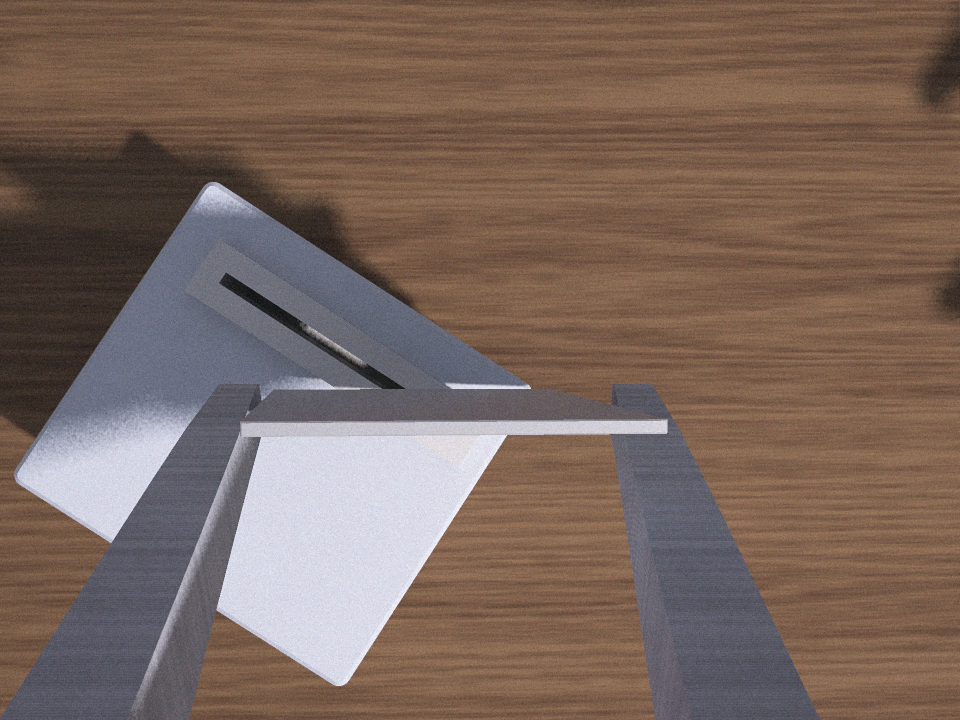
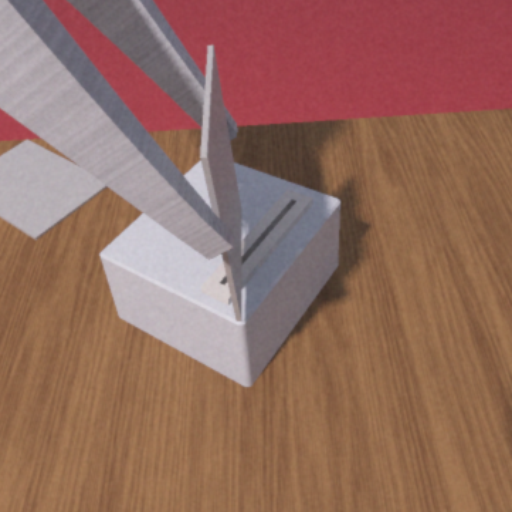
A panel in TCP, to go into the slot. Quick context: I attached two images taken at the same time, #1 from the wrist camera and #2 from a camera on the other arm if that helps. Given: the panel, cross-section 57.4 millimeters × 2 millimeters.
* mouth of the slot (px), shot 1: [338, 353]
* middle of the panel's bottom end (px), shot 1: [414, 393]
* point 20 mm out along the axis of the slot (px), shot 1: [330, 350]
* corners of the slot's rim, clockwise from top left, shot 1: [226, 272], [457, 422], [450, 433], [218, 283]
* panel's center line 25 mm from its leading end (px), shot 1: [423, 401]
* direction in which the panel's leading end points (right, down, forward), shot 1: [-0.13, -0.02, 0.99]
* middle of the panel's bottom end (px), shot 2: [239, 261]
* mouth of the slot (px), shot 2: [260, 239]
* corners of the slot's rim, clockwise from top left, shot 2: [291, 199], [297, 201], [224, 285], [219, 282]
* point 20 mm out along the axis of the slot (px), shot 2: [257, 204]
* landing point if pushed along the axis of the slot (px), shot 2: [240, 267]
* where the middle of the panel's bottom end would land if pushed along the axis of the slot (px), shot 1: [414, 393]
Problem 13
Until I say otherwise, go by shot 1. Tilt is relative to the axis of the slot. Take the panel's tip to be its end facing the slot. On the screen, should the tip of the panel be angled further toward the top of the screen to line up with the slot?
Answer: No
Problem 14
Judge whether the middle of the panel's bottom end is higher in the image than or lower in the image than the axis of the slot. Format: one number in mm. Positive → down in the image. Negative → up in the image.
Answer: 8.6
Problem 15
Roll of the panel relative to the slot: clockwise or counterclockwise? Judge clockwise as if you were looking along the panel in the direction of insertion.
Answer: counterclockwise
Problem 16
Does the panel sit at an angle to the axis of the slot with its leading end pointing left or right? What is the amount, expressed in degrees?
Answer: 4.9° left
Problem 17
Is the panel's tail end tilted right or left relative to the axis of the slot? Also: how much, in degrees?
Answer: 4.9° right
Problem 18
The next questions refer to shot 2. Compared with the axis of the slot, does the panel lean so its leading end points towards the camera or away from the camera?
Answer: away
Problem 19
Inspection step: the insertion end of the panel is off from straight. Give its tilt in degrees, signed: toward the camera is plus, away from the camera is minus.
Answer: -4.7°
